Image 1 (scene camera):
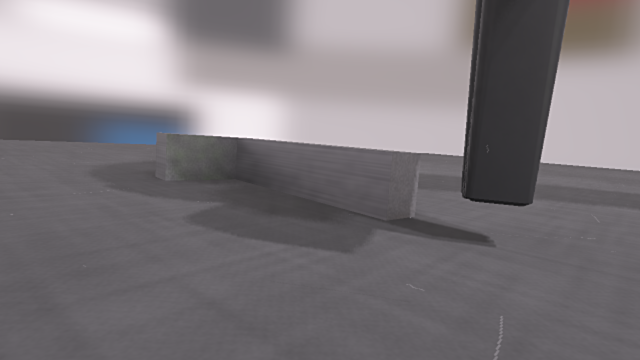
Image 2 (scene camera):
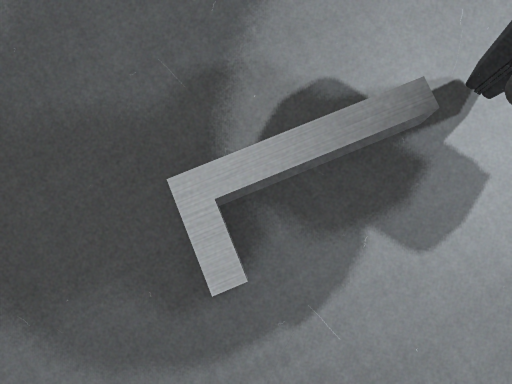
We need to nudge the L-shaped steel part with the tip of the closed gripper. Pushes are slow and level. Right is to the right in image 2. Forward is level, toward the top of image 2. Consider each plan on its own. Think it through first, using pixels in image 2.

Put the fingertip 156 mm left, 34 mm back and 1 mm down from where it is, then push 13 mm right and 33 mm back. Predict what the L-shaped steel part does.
Center of mass: (282, 171)
Path: (183, 144) to (208, 207)
Looking along the push, its line passes 41 mm right of the center of mass.
Pushing on the right turns it counterclockwise.
Answer: It slides, and turns counterclockwise by about 20° (seen from above).

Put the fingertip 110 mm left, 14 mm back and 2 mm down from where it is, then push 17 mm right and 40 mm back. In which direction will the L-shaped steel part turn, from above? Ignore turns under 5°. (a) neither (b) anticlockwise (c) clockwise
Center of mass: (282, 171)
Path: (273, 107) to (307, 183)
Looking along the push, its line passes 9 mm left of the center of mass.
Pushing on the left turns it clockwise.
Answer: c
